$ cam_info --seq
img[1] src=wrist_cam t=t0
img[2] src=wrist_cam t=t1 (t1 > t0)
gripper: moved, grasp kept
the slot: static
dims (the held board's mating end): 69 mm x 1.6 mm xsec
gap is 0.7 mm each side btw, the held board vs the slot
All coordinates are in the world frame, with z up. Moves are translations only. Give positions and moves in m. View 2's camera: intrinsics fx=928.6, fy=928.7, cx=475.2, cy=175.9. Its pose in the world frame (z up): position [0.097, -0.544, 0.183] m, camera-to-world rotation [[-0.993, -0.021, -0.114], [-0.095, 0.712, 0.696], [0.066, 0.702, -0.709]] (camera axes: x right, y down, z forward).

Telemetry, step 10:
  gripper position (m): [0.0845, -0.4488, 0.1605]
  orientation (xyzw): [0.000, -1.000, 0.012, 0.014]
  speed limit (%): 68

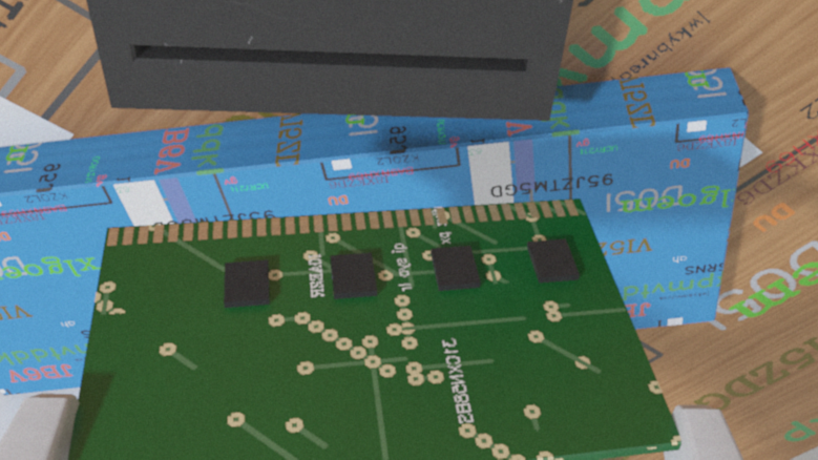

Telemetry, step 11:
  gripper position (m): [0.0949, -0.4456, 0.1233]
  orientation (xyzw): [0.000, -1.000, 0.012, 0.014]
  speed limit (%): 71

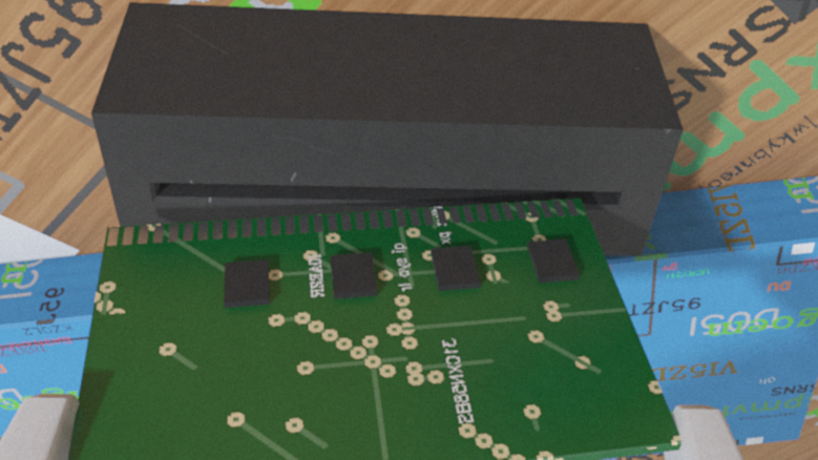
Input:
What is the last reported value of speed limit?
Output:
71%
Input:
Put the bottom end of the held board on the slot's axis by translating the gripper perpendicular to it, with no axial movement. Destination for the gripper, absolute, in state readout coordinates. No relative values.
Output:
[0.0891, -0.4454, 0.1233]
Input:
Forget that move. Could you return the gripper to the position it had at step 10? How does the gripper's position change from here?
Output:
[-0.0104, -0.0032, 0.0372]
